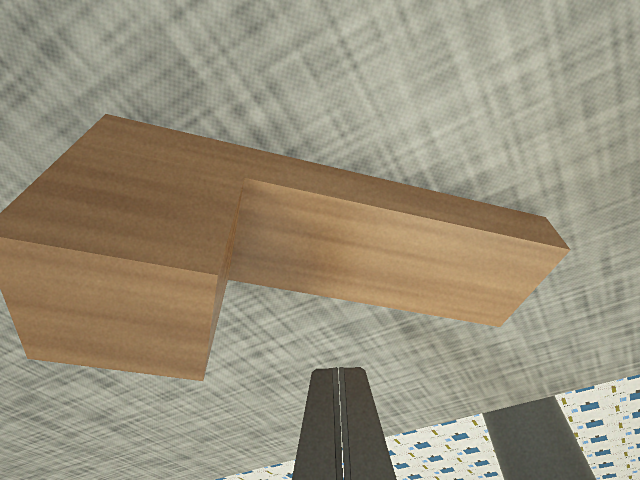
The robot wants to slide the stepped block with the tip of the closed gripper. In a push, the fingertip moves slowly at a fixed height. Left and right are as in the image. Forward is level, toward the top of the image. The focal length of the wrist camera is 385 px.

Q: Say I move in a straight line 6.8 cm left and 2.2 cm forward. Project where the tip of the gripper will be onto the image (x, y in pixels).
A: (89, 330)

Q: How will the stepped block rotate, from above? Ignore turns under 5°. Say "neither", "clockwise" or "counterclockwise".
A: neither

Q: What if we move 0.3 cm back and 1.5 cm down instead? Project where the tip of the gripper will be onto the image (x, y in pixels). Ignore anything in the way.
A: (336, 338)

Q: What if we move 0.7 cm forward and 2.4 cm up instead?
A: (343, 446)

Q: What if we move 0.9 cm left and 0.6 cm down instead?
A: (308, 355)

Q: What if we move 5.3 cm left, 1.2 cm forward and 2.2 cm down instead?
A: (177, 293)

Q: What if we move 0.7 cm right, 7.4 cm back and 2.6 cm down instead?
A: (345, 407)

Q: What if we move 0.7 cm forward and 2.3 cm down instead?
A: (336, 300)

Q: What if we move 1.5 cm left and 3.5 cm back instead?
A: (295, 424)
